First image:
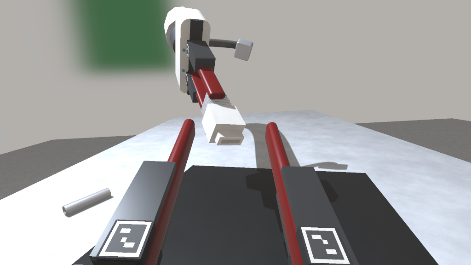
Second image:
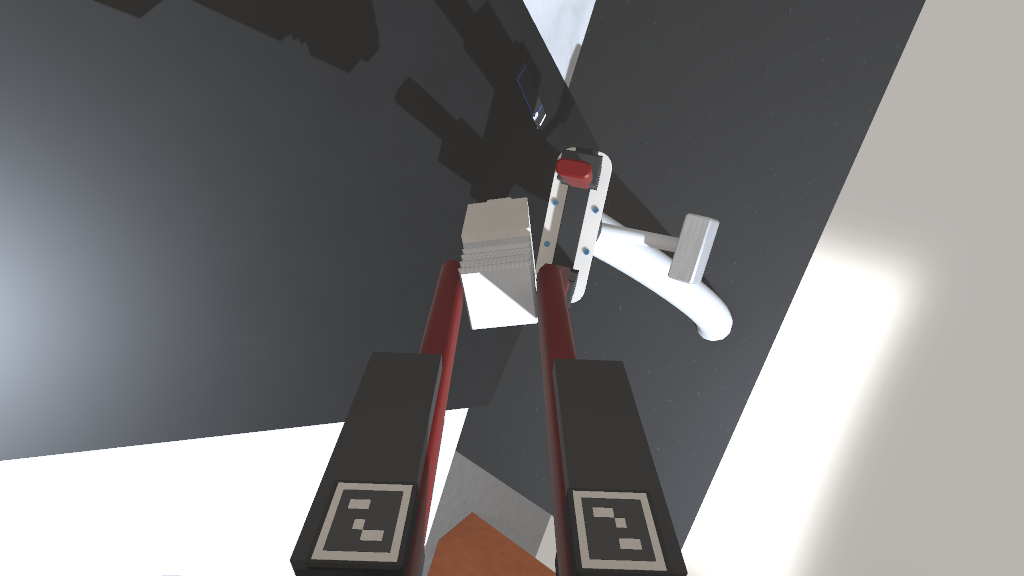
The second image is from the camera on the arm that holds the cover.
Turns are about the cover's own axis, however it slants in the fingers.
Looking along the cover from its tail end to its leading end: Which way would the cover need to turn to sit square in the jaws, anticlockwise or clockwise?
clockwise

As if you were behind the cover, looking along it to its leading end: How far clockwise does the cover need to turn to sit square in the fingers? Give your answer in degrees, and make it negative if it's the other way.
9.8

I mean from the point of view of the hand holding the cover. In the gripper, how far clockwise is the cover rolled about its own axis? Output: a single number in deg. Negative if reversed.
-9.8

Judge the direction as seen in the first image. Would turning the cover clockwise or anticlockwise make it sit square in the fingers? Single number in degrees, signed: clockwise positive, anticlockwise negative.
-9.8
